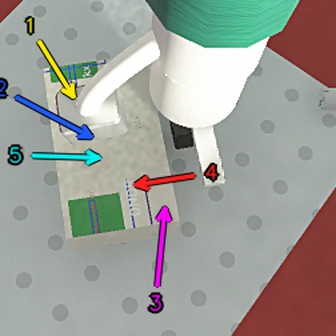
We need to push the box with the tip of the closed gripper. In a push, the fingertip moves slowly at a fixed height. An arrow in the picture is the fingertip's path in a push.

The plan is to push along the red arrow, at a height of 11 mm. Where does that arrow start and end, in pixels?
From [193, 175] to [136, 184]

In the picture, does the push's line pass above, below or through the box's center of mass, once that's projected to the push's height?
Below it

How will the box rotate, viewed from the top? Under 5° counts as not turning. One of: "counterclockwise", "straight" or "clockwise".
clockwise
